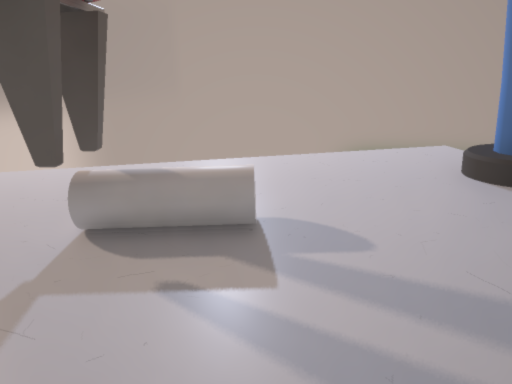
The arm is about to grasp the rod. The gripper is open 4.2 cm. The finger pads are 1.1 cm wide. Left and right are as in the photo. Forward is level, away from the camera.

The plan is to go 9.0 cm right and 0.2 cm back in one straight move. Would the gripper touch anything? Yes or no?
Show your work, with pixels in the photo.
Path of the gripper's tip: (72, 157) to (220, 152)
Height above the table: 4.5 cm to 4.5 cm
Nothing is in the way.
Answer: No
